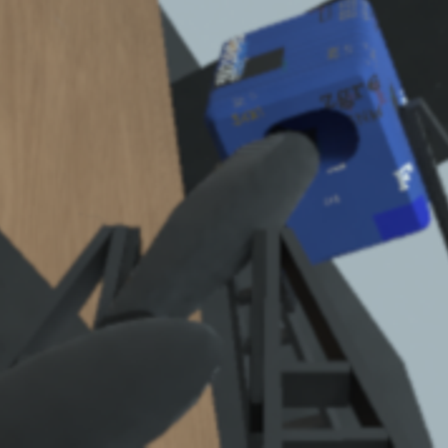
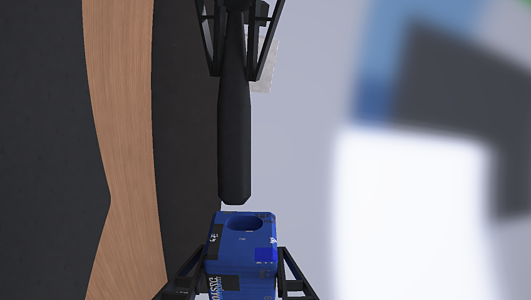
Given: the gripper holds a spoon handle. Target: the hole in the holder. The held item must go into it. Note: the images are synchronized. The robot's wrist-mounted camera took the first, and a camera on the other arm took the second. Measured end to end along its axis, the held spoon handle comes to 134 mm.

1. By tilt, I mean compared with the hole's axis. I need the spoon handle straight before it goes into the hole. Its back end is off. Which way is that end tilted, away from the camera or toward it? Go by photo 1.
Toward the camera.
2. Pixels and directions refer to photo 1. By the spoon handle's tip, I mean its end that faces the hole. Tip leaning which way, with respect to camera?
Away from the camera.
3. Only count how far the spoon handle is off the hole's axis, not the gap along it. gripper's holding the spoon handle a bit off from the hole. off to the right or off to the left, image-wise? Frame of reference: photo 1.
to the left
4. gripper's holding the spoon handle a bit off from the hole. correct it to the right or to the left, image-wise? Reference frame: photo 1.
to the right
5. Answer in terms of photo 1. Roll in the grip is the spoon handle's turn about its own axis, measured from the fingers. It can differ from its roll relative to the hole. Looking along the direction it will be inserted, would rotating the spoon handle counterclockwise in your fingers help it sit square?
No
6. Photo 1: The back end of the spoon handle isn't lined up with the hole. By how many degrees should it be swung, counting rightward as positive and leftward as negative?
+7°
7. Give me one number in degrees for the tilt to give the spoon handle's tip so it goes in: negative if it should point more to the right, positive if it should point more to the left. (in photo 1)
+7°
